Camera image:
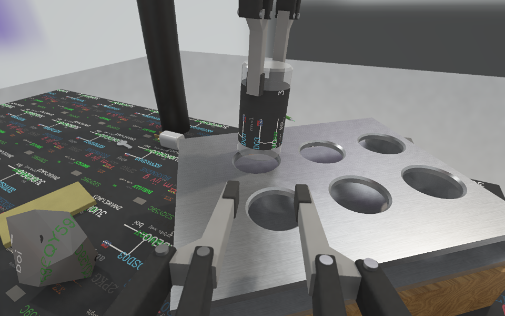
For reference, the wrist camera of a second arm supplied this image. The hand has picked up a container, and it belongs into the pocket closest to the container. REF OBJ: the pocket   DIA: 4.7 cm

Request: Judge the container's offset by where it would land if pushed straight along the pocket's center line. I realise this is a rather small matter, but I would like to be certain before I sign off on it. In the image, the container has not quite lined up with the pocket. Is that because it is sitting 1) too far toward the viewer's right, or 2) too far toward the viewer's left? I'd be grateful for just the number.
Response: 1
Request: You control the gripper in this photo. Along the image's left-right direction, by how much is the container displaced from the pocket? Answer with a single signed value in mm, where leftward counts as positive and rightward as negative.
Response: -3 mm
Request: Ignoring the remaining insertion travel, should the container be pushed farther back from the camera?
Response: No.
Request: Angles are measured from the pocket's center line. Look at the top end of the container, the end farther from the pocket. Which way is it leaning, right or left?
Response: Right
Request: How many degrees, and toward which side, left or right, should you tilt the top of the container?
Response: 6 degrees, left
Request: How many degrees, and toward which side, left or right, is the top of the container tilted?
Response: 6 degrees, right
